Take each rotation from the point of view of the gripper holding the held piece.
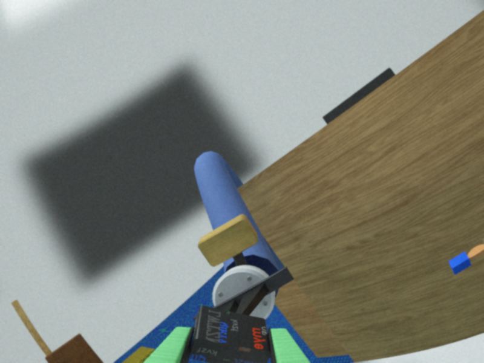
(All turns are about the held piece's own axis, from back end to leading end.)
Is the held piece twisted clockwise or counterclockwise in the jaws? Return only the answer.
Clockwise
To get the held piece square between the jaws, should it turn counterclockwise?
Yes
